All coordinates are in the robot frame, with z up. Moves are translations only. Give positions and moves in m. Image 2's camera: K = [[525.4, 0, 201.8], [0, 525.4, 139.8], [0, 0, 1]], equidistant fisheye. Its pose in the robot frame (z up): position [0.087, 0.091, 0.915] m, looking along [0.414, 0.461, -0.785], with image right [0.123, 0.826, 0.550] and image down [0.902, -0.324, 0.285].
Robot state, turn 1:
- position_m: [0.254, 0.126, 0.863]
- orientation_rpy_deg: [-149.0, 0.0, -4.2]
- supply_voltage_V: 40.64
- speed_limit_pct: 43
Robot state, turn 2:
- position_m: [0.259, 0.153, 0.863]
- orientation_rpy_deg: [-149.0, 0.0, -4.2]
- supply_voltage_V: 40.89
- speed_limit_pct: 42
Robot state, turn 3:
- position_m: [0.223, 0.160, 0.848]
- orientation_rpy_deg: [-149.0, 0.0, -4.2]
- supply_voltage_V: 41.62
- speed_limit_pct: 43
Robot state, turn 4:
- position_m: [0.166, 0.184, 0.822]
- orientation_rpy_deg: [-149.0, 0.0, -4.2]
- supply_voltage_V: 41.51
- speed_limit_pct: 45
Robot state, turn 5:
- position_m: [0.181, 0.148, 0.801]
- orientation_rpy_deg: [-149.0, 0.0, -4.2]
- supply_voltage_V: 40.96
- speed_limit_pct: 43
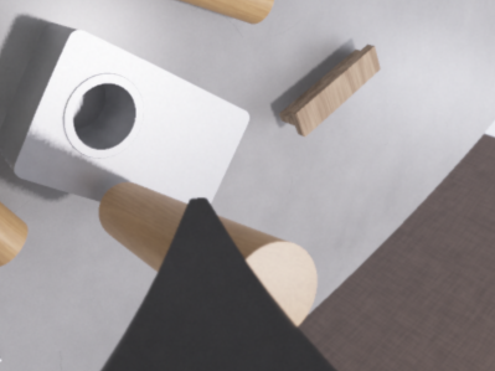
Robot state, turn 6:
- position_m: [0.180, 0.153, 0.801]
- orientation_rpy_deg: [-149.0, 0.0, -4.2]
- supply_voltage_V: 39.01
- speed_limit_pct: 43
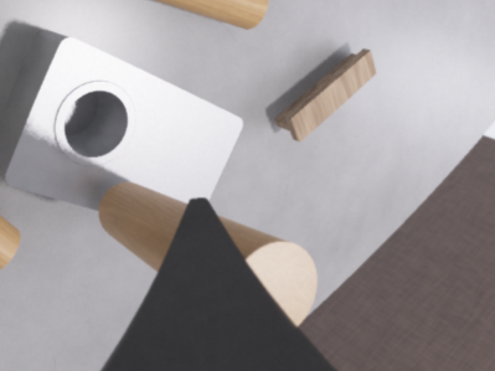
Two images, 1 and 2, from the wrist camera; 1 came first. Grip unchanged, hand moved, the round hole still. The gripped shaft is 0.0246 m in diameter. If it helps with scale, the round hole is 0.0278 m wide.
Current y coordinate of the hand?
0.153

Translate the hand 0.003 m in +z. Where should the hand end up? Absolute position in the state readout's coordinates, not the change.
[0.180, 0.153, 0.804]

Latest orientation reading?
[-149.0, 0.0, -4.2]
